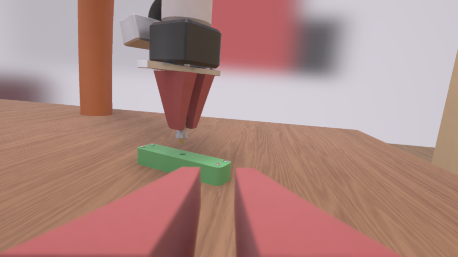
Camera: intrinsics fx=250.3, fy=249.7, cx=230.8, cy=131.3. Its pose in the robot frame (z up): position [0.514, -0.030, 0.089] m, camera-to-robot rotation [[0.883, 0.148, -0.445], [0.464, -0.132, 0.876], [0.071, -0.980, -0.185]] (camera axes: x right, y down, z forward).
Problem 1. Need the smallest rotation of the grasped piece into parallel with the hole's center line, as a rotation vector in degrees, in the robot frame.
[9, 8, 0]

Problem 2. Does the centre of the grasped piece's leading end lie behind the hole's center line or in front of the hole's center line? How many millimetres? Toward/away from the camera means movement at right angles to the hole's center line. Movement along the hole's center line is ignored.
Hard to tell from this view: probably between 11.0 mm in front and 4.0 mm behind. I'd look again from closer, or from another side.

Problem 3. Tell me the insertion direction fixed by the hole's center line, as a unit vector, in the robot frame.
[0.00, 0.00, -1.00]

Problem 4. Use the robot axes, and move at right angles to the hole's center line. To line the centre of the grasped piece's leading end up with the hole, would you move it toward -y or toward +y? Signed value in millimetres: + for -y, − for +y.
-2.2

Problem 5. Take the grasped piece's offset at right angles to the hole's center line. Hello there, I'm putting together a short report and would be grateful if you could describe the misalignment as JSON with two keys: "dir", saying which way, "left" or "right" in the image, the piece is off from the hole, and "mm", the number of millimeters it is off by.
{"dir": "left", "mm": 1.7}

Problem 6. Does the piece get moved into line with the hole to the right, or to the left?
right

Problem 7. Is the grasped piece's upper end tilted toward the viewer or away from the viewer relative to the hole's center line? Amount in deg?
Hard to tell from this view: probably between 4° away and 47° away. I'd look again from closer, or from another side.

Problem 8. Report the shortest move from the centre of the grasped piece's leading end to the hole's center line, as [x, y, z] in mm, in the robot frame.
[0.4, 2.2, 0.0]
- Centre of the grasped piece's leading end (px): (181, 143)
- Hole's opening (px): (182, 154)
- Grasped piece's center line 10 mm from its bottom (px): (181, 133)
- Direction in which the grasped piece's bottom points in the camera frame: [-0.02, 1.00, -0.01]
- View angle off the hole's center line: 74°
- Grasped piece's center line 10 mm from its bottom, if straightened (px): (181, 133)
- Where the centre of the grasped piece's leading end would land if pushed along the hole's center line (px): (180, 154)
